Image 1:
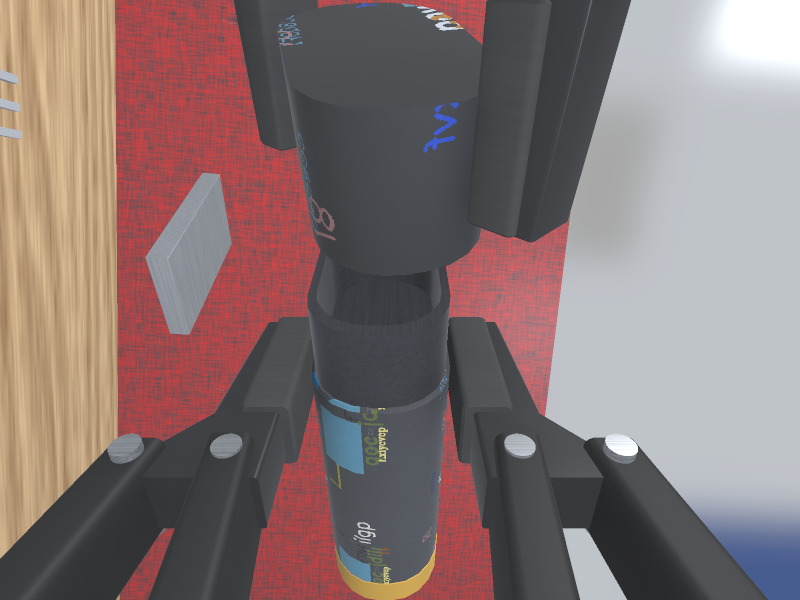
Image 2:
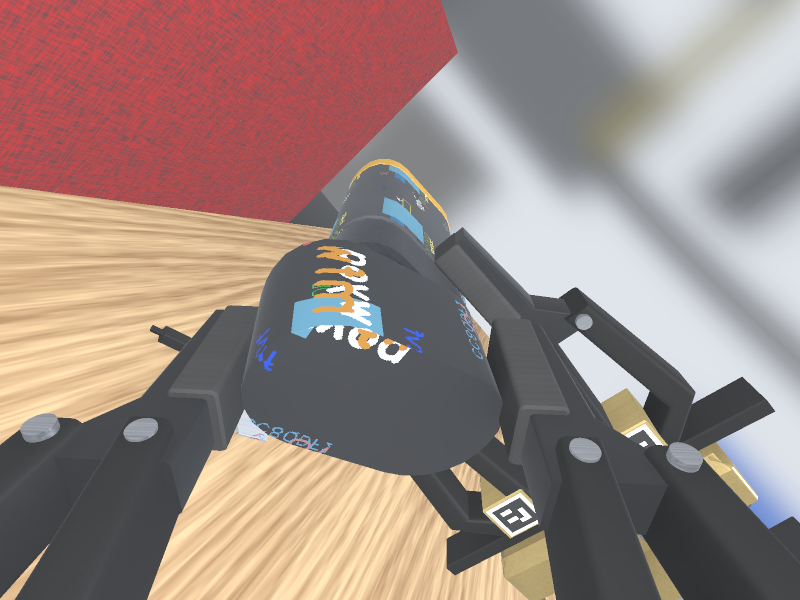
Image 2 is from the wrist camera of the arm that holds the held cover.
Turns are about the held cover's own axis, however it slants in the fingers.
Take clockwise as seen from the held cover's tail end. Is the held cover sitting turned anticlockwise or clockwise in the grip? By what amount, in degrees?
Clockwise, 32°
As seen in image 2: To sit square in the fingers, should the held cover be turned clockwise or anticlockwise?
Anticlockwise
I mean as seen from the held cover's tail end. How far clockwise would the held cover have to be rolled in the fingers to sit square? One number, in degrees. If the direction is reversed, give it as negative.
-32
